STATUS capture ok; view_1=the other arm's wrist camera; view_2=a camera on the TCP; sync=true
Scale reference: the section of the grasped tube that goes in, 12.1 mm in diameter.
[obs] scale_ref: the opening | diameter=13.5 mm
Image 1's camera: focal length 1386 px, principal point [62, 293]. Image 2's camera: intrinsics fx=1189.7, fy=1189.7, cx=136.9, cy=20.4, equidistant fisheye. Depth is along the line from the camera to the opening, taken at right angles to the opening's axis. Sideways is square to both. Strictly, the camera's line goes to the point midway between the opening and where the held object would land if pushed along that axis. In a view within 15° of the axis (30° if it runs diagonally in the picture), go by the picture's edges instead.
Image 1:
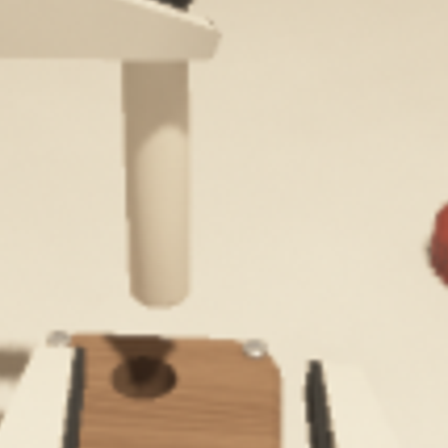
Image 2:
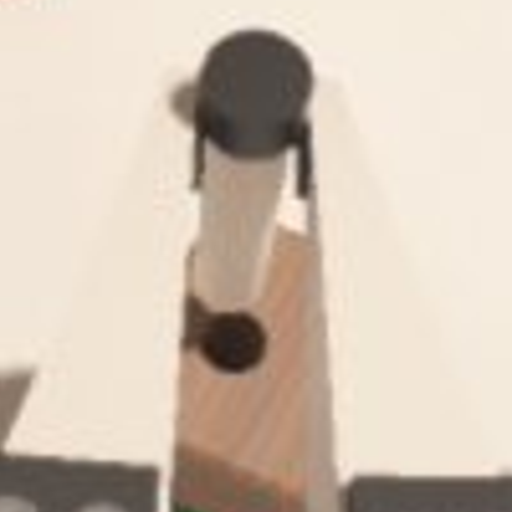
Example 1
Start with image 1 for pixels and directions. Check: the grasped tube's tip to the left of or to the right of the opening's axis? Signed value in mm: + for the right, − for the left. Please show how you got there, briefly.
Bottom at [160, 293], opening at [143, 378]
Gap along the axis ≈ 17.7 mm
Pushed straight in, it lands at [160, 363]
Its miss has a component of 16.5 px to the right
Scale that way ≈ 4.96 px/mm
Offset = 16.5 / 4.96 = 3.3 mm
So: 3.3

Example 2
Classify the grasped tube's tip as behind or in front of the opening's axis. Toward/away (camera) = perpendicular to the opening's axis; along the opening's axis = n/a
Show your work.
Image 1: bottom at [160, 293], opening at [143, 378]
Image 2: bottom at [228, 283], opening at [232, 341]
Let g be the gap along the axis, d the offset away from image 1's camera, and s the offset to the right in image 1
s ≈ 3.3 mm
In image 1 it looks 16.6 mm out along the axis: 0.76 g + 0.65 d - 0.01 s = 16.6
In image 2 it looks -4.8 mm across the axis (right is positive): -1.0 d - 0.04 s = -4.8
Solving: g = 17.9 mm, d = 4.7 mm
So: behind

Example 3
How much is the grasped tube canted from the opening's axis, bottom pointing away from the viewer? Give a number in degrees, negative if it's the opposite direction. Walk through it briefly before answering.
If it were straight, the grasped tube would be seen about 53° from end-on
It's seen about 58° from end-on
Its top leans 58 - 53 = 5° away from the viewer, so its bottom points toward the viewer
So: -5
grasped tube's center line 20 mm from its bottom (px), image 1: [158, 203]
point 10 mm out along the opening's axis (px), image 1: [143, 339]
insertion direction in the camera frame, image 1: [0.04, 0.80, 0.60]
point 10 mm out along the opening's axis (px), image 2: [240, 323]
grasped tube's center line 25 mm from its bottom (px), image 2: [236, 224]
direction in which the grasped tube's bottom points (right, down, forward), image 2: [0.01, 0.57, 0.82]
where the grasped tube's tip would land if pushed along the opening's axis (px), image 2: [215, 317]
